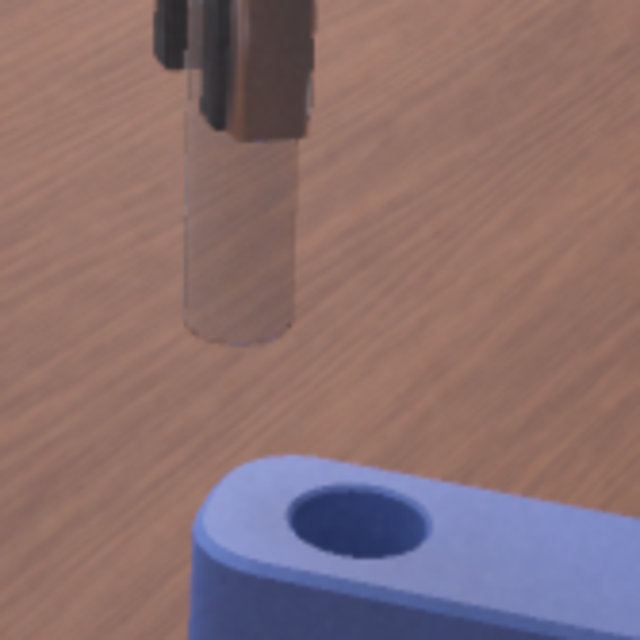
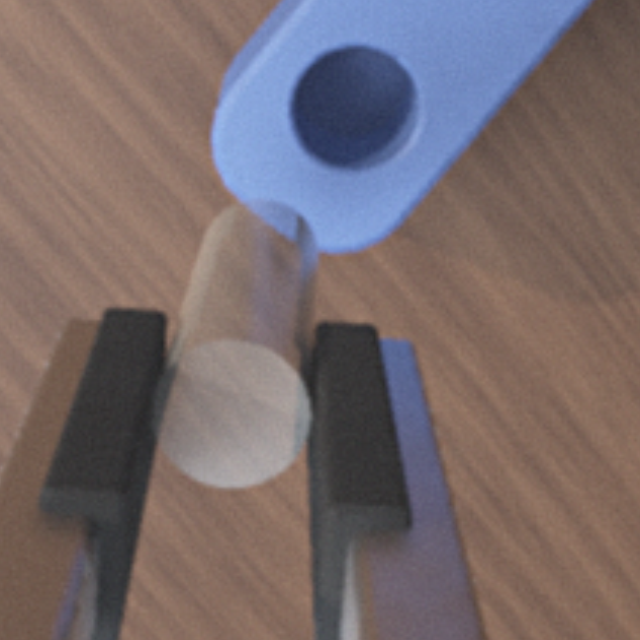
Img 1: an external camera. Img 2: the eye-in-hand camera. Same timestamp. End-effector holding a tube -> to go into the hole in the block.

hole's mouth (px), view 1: (359, 520)
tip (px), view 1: (237, 326)
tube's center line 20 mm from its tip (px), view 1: (240, 169)
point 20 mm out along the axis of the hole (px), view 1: (368, 368)
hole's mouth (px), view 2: (356, 109)
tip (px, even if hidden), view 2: (261, 252)
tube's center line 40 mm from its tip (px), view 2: (232, 405)
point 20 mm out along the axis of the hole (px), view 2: (366, 148)
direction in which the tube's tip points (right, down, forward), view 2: [-0.01, -0.21, 0.98]
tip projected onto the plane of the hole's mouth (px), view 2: (263, 198)
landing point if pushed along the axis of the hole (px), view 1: (230, 486)

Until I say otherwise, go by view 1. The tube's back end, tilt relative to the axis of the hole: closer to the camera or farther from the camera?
farther

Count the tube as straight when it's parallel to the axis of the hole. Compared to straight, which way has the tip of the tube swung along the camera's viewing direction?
Toward the camera

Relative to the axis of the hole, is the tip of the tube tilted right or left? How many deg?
right, 1.2°

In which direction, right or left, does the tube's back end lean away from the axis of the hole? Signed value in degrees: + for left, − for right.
1.2

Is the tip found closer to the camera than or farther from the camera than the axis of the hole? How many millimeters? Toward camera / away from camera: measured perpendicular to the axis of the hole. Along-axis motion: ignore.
farther, 6.1 mm
